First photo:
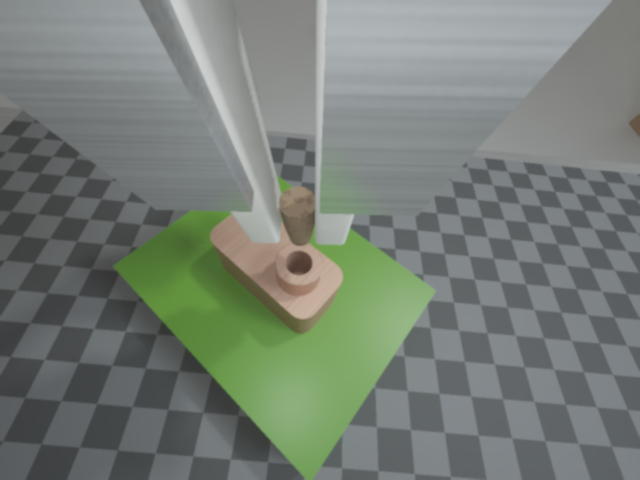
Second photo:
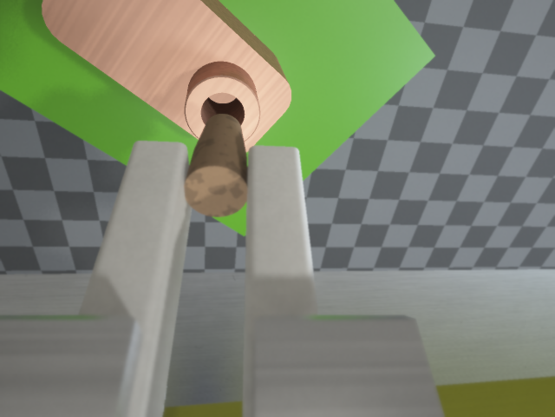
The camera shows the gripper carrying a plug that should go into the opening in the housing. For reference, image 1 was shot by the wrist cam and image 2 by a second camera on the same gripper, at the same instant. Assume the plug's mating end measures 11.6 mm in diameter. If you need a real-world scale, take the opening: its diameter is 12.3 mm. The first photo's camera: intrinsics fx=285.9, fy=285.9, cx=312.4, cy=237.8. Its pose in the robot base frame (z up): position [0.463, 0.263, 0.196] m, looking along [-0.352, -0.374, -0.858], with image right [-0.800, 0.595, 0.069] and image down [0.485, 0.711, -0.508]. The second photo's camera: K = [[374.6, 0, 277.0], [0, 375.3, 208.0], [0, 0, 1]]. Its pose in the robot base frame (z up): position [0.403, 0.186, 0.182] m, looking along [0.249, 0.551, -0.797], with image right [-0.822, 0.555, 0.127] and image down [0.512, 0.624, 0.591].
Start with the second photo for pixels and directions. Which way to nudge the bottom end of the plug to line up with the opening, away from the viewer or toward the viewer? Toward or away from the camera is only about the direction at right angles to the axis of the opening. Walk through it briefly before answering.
The second photo: tip at (223, 130), opening at (222, 114)
The first photo: tip at (300, 236), opening at (299, 262)
Let g be the gap along the axis, d the offset away from the second photo's camera, and s the offset to the right in the second photo
s ≈ 0.0 mm
In the second photo it looks 3.9 mm out along the axis: 0.38 g + 0.93 d = 3.9
In the first photo it looks 10.6 mm out along the axis: 0.43 g - 0.9 d + 0.02 s = 10.6
Solving: g = 18.0 mm, d = -3.2 mm
Answer: away
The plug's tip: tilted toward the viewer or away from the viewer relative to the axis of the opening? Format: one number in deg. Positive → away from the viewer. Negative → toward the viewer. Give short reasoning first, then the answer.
Tip at (223, 130)
20 mm back along its center line: (217, 179)
If it were straight, that would be at (224, 173)
The difference has a component of 6.0 px away from the viewer
At about 4.31 px/mm, that's 6.0 / 4.31 = 1.4 mm
Its back end leans asin(1.4 / 20) = 4° that way, so its tip points toward the viewer
Answer: -4
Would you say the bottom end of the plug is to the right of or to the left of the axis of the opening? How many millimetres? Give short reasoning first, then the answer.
Tip at (223, 130), opening at (222, 114)
Gap along the axis ≈ 17.9 mm
Pushed straight in, it lands at (222, 103)
Its miss has a component of 0.0 px to the left
Scale that way ≈ 3.59 px/mm
Offset = 0.0 / 3.59 = 0.0 mm
Answer: 0.0 mm
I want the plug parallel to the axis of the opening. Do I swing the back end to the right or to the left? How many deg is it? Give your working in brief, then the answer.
Tip at (223, 130)
20 mm back along its center line: (217, 179)
If it were straight, that would be at (224, 173)
The difference has a component of 7.0 px to the left
At about 5.07 px/mm, that's 7.0 / 5.07 = 1.4 mm
Its back end leans asin(1.4 / 20) = 4° that way, so its tip points to the right
Answer: 4 degrees right
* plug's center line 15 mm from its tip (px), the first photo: (298, 216)
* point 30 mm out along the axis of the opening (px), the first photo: (301, 226)
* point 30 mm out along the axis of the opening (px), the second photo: (224, 167)
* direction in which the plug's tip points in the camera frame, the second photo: [-0.05, -0.65, 0.76]
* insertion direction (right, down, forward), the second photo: [-0.13, -0.59, 0.80]
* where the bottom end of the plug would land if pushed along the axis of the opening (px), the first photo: (299, 256)
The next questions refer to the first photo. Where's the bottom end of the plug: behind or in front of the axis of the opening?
behind
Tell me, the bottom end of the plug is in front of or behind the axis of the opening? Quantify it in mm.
3.1 mm behind
